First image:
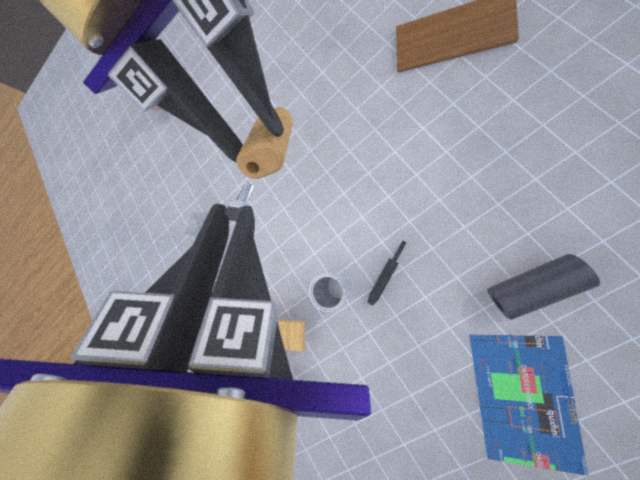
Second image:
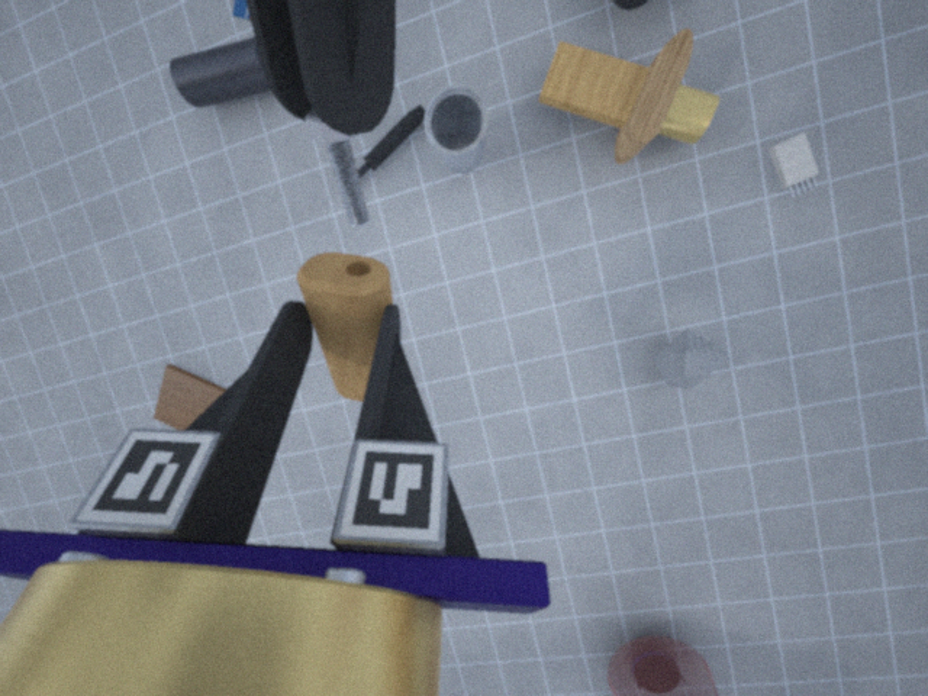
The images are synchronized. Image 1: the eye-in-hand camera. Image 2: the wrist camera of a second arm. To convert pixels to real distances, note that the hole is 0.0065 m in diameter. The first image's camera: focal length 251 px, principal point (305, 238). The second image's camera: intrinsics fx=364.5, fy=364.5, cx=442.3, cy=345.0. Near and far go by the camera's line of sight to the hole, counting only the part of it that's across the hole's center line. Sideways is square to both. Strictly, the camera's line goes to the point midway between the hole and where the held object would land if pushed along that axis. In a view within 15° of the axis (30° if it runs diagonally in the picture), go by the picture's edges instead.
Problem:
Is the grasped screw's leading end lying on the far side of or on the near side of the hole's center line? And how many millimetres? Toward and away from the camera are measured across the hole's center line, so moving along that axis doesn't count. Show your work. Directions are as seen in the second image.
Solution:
The second image: tip at (359, 221), hole at (358, 268)
The first image: tip at (249, 186), hole at (252, 167)
Let g be the gap along the axis, d the offset away from the second image's camera, and s the offset to the right in the second image
s ≈ 2.3 mm
In the second image it looks 10.8 mm out along the axis: 0.82 g + 0.57 d - 0.01 s = 10.8
In the first image it looks 1.6 mm across the axis (right is positive): 0.98 d - 0.21 s = 1.6
Solving: g = 11.7 mm, d = 2.1 mm
Final answer: Far side, 2.1 mm

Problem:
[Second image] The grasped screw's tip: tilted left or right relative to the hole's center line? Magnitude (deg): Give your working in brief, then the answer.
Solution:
Tip at (359, 221)
10 mm back along its center line: (348, 180)
If it were straight, that would be at (352, 178)
The difference has a component of 4.5 px left
At about 4.73 px/mm, that's 4.5 / 4.73 = 1.0 mm
Its back end leans asin(1.0 / 10) = 6° that way, so its tip points right
Final answer: Right, 6°
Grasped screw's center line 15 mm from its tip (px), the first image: (240, 203)
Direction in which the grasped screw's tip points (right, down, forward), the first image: [0.05, -0.62, 0.78]
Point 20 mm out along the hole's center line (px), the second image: (343, 191)
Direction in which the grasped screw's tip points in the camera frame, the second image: [0.07, 0.60, 0.80]
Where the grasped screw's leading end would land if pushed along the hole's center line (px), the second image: (366, 262)
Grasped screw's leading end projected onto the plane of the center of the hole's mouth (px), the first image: (254, 173)

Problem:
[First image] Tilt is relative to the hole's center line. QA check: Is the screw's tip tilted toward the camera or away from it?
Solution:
The tip is tilted 6° away from the camera.

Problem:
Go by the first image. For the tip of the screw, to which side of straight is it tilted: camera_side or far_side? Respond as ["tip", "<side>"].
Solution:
["tip", "far_side"]
